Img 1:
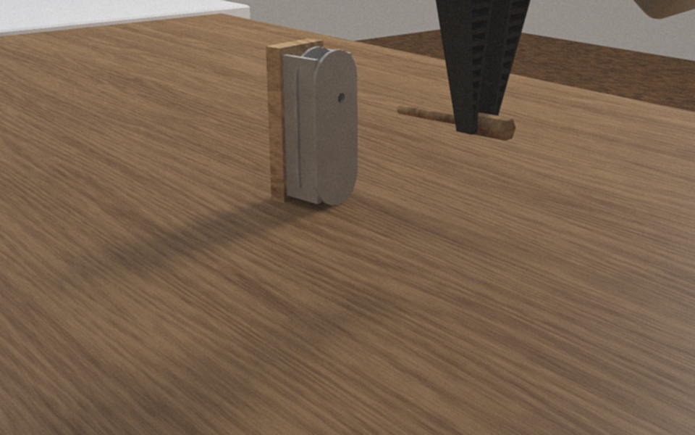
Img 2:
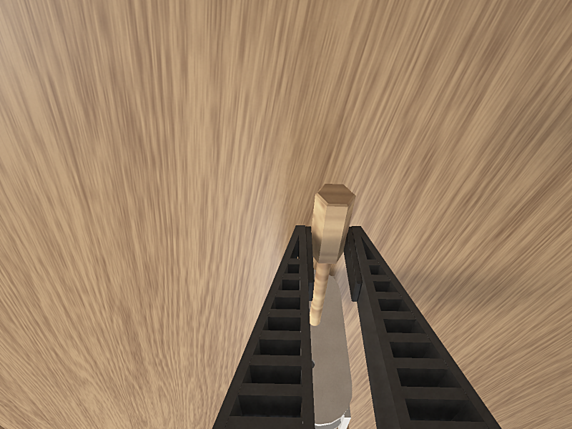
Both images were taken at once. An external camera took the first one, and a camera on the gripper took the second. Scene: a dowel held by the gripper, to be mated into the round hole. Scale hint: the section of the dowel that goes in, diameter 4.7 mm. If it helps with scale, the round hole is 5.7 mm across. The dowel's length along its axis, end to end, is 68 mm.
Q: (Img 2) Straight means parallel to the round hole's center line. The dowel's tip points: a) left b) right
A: a
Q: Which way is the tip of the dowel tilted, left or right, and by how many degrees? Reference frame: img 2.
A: Left, 2 degrees
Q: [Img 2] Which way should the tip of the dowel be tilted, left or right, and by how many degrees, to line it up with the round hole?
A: Right, 2 degrees
